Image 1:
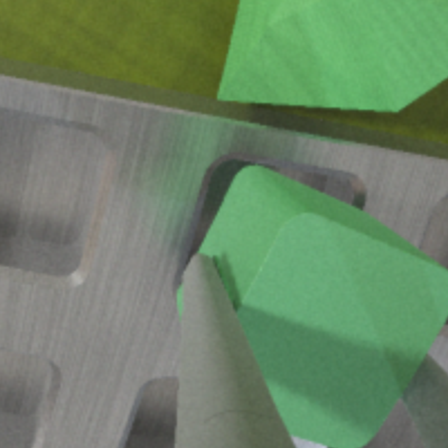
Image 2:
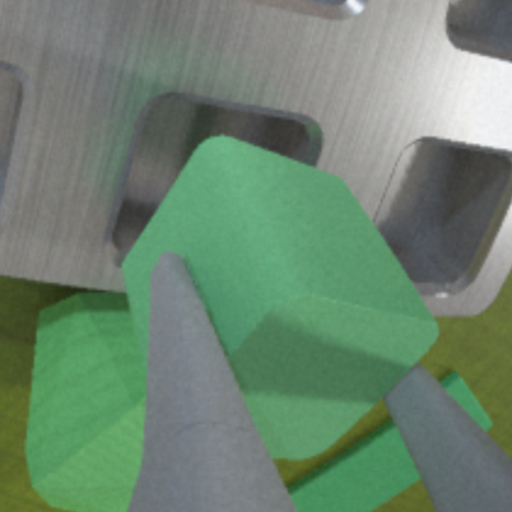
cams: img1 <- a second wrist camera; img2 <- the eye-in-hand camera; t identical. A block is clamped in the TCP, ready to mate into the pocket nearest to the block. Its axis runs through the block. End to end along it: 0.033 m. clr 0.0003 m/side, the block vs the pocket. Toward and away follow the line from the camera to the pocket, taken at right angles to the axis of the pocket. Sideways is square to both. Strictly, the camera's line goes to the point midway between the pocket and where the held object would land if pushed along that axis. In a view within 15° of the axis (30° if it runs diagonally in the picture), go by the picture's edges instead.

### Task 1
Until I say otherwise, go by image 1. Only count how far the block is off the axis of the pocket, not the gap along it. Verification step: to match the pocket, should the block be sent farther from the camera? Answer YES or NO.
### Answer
YES

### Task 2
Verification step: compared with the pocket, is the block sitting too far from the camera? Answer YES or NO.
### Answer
NO

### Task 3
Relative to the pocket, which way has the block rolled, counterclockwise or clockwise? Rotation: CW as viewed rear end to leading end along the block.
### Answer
Clockwise

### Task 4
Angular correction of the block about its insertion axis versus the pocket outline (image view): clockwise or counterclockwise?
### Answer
counterclockwise

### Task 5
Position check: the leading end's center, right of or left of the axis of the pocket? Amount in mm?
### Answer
Left, 0.6 mm

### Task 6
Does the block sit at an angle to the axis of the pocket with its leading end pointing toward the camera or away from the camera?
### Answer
Away

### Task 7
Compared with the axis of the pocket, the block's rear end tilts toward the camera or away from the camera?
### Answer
Toward

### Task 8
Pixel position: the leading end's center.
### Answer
(278, 265)

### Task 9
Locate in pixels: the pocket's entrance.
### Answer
(271, 245)

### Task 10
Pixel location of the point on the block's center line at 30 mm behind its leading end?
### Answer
(326, 333)

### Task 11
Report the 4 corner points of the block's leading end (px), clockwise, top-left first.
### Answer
(243, 158), (382, 219), (306, 359), (168, 306)

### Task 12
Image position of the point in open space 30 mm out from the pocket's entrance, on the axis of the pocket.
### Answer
(317, 325)

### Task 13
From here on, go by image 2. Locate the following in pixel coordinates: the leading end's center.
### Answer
(236, 230)

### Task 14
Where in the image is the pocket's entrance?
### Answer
(214, 195)

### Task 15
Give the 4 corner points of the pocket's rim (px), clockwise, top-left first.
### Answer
(153, 99), (319, 127), (263, 276), (107, 257)

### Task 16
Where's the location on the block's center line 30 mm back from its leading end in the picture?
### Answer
(296, 371)

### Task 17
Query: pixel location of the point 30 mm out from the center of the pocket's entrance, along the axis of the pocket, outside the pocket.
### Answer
(264, 298)

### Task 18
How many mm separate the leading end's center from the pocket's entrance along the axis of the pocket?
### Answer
10.4 mm

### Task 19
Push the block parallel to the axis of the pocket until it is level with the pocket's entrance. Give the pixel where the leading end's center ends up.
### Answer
(220, 199)

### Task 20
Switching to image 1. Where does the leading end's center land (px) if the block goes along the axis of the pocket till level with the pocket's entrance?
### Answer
(265, 241)
